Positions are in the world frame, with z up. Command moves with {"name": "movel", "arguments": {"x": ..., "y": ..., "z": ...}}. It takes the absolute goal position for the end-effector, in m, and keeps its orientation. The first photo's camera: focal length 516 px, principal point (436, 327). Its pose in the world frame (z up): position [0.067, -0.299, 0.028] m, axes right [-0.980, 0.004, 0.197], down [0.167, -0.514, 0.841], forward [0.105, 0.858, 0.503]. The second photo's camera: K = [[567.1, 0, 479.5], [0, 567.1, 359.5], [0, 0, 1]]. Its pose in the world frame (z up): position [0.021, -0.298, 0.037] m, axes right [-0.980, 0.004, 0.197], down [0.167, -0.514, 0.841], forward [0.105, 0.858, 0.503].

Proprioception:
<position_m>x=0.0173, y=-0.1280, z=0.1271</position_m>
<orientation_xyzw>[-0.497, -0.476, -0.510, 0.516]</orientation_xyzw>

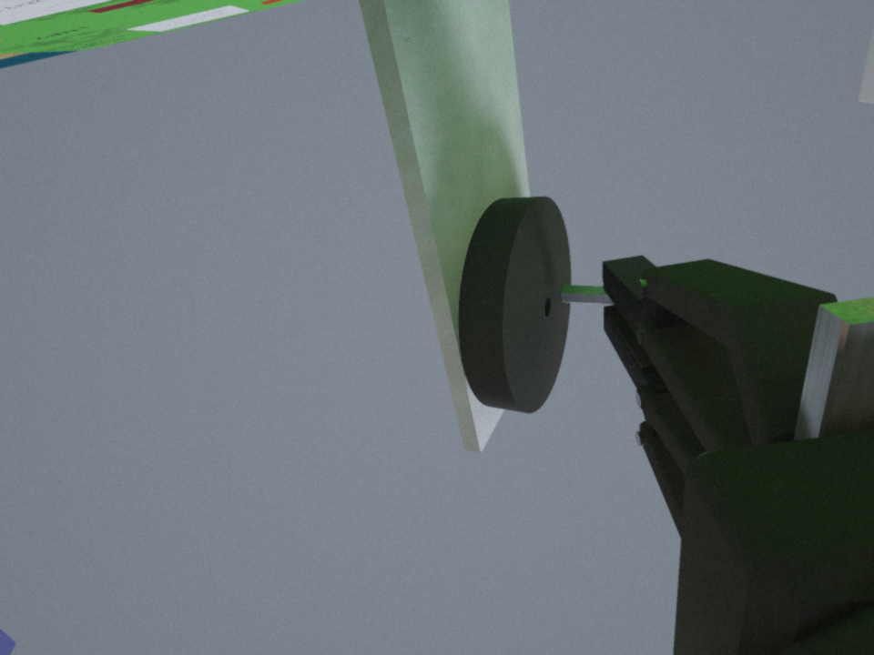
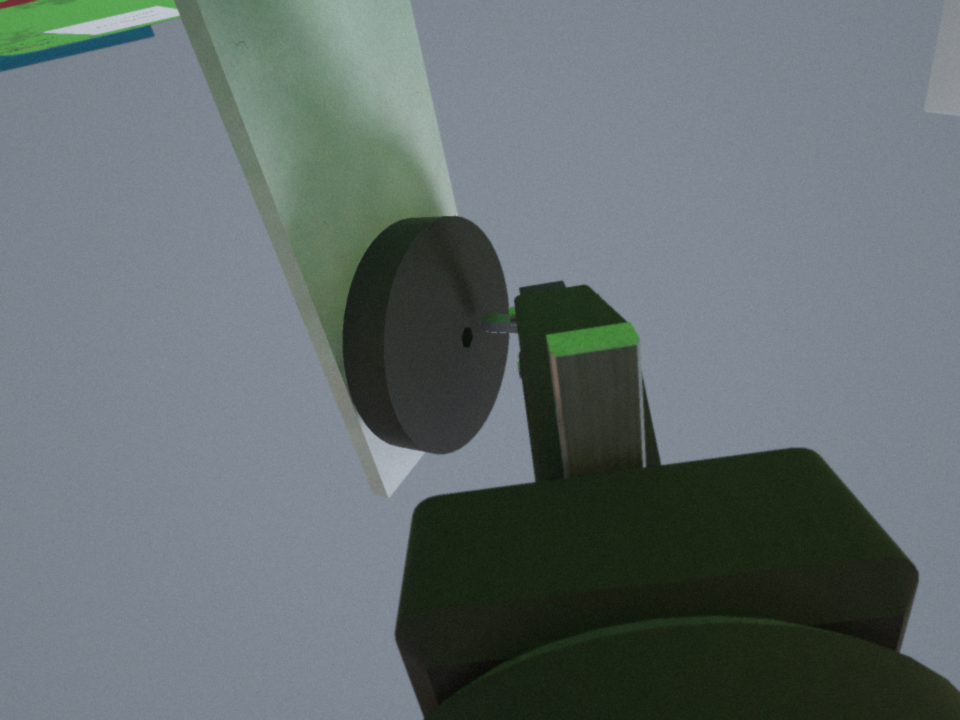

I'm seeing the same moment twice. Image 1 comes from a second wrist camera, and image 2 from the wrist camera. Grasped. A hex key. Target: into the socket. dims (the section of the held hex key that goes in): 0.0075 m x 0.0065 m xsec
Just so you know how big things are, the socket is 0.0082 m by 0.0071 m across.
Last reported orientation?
[-0.497, -0.476, -0.510, 0.516]
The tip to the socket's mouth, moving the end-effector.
{"name": "movel", "arguments": {"x": 0.0241, "y": -0.1345, "z": 0.1283}}
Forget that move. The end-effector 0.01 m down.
{"name": "movel", "arguments": {"x": 0.0173, "y": -0.1280, "z": 0.1171}}
